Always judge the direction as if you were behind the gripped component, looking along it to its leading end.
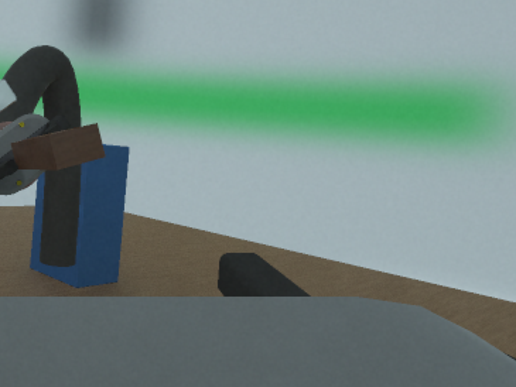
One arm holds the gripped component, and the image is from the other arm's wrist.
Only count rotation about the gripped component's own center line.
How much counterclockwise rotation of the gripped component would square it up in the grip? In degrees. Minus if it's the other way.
-22
